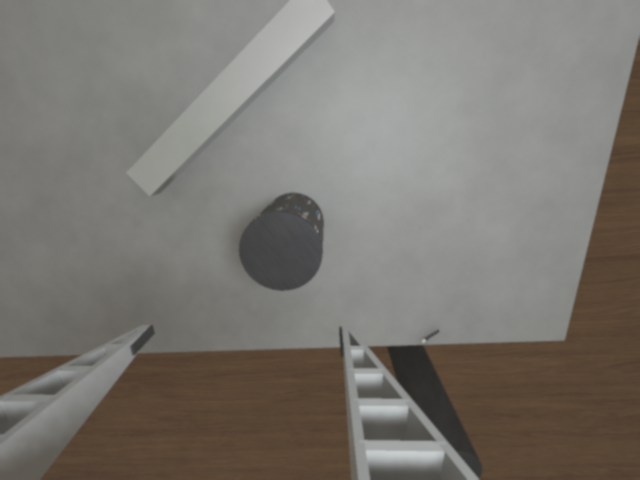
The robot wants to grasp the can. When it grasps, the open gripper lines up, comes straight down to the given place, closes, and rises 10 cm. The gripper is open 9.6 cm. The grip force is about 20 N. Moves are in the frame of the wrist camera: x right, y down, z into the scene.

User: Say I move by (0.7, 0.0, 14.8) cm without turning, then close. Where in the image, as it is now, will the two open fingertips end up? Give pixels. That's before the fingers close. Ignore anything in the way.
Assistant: (243, 285) and (336, 285)

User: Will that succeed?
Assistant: No.

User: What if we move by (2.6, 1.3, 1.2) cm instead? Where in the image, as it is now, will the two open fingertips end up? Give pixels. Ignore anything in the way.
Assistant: (213, 345) and (384, 346)

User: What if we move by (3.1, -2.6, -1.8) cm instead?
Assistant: (200, 284) and (411, 284)

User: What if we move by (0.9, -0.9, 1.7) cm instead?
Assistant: (186, 305) and (352, 306)

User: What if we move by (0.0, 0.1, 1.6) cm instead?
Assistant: (170, 321) and (337, 322)
